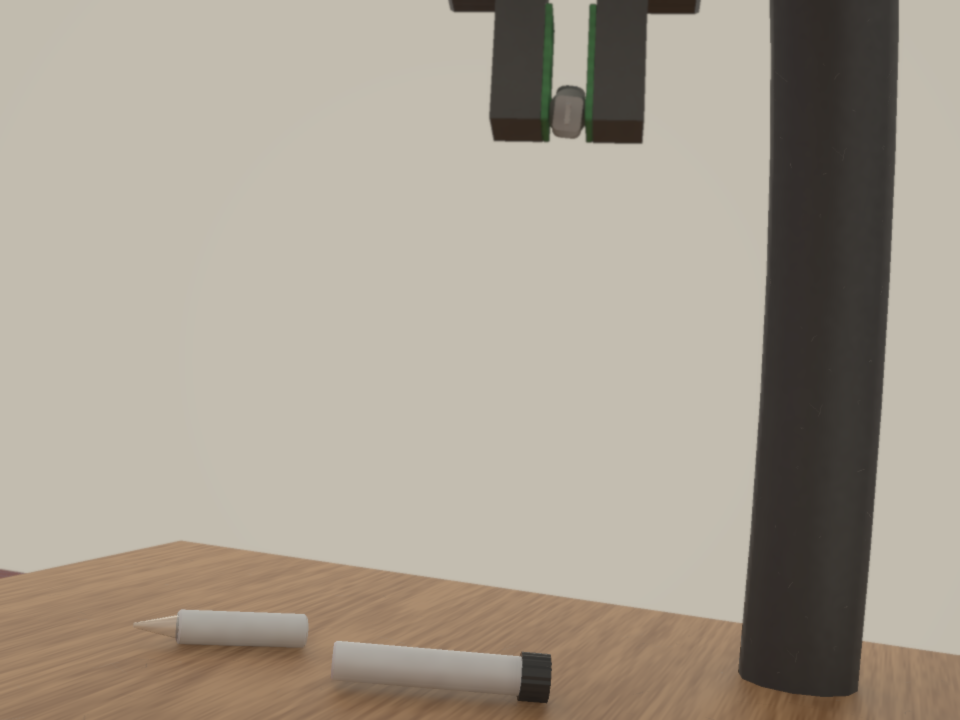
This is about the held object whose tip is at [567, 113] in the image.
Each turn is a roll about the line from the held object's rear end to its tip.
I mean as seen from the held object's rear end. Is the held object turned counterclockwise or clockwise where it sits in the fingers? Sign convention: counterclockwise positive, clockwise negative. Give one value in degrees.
+5
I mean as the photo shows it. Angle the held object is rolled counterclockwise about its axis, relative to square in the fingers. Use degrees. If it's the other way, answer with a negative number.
-5
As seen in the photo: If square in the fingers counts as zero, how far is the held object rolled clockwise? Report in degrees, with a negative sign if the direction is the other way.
+5
